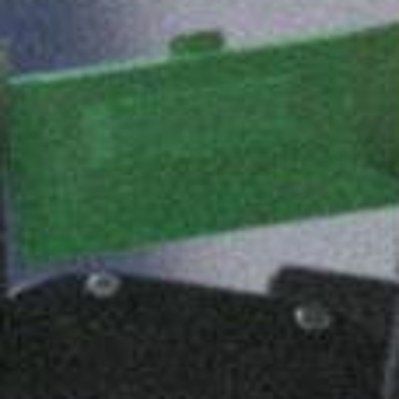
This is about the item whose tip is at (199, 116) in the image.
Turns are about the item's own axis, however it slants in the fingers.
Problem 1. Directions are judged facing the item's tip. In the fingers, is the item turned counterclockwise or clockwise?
counterclockwise

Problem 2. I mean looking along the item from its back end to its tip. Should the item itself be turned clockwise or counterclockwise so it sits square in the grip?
counterclockwise

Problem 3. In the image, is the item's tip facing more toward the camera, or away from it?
toward

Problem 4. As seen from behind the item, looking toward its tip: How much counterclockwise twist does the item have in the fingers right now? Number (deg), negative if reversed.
-17.5
